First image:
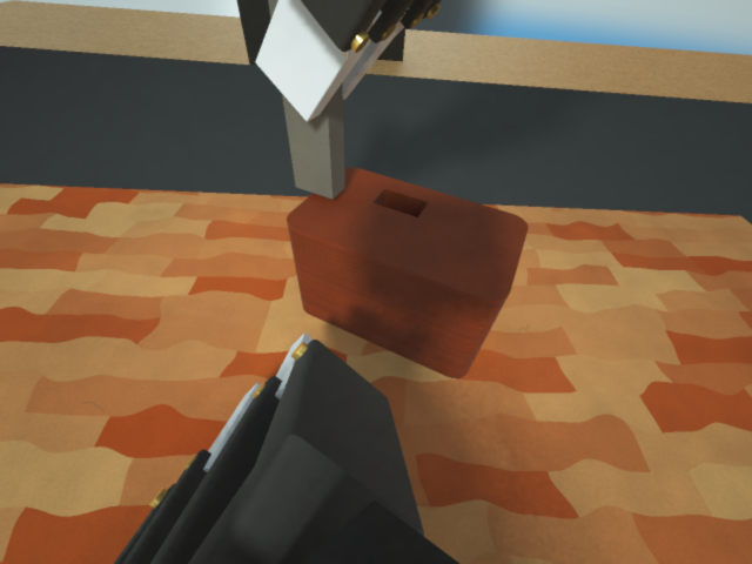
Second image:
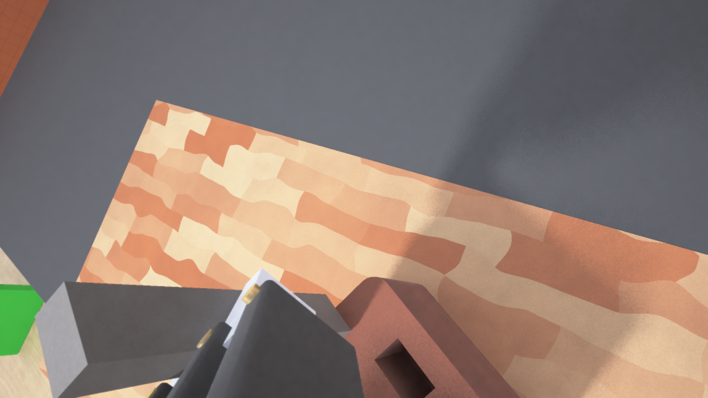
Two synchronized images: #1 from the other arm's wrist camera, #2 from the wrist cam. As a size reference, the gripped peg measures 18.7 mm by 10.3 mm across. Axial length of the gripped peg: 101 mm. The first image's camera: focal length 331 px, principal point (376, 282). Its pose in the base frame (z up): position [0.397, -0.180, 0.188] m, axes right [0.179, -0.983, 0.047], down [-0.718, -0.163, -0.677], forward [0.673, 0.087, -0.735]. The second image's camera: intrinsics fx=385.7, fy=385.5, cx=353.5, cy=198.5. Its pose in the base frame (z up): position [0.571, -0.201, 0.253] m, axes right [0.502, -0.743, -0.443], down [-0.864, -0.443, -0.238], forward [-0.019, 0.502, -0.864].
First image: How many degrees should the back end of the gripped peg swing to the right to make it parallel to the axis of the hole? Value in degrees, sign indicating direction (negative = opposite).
0
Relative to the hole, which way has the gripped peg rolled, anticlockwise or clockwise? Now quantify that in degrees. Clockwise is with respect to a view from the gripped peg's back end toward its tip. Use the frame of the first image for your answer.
0°
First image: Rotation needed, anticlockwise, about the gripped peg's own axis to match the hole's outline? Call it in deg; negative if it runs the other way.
0
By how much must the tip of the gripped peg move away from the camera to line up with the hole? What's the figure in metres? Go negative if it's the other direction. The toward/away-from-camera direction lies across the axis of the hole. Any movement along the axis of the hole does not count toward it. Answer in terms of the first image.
-0.005
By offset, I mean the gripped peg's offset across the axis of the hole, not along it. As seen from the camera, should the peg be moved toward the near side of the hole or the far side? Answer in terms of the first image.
near
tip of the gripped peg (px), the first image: (320, 187)
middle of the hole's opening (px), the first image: (400, 202)
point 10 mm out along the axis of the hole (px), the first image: (403, 181)
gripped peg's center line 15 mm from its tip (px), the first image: (317, 154)
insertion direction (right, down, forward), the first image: [-0.05, 0.68, 0.73]
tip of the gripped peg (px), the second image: (329, 320)
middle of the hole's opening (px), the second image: (403, 373)
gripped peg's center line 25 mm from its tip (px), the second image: (294, 322)
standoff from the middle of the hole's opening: 0.003 m
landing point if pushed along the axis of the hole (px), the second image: (333, 319)
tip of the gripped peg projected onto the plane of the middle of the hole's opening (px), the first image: (321, 193)
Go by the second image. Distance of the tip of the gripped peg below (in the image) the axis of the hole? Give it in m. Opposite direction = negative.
-0.025
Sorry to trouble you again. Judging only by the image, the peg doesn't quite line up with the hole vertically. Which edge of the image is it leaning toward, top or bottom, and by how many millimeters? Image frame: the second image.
Top, 25 mm
